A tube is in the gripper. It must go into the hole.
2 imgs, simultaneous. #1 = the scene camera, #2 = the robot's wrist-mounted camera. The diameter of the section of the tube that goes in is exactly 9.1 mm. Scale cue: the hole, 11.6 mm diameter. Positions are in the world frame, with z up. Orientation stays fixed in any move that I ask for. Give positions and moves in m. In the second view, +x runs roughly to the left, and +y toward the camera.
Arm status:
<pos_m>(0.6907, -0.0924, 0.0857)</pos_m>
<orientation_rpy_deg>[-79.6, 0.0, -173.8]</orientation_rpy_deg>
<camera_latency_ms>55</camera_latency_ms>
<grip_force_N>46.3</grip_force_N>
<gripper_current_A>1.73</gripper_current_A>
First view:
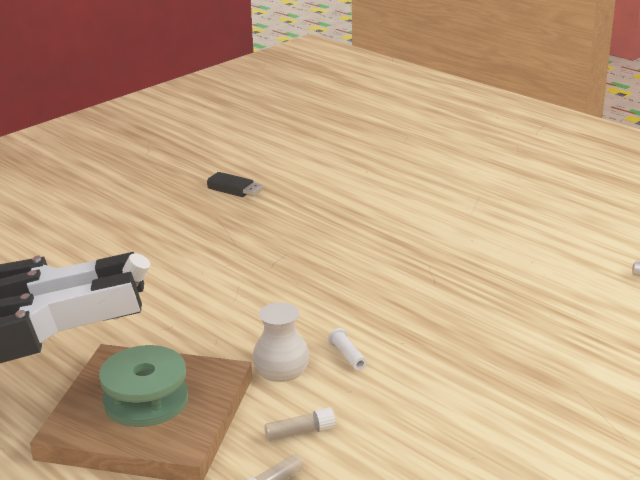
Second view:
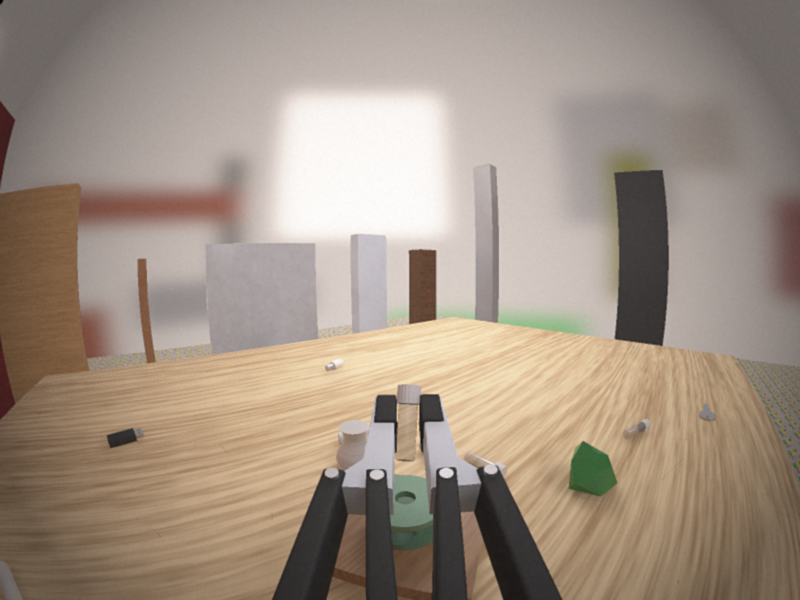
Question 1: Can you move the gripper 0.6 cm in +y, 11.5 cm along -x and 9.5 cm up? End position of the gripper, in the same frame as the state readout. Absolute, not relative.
(0.5757, -0.0864, 0.1807)
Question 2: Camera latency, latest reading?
55 ms
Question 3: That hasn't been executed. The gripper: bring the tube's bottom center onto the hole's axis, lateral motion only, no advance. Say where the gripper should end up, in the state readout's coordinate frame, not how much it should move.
(0.6919, -0.1050, 0.0857)
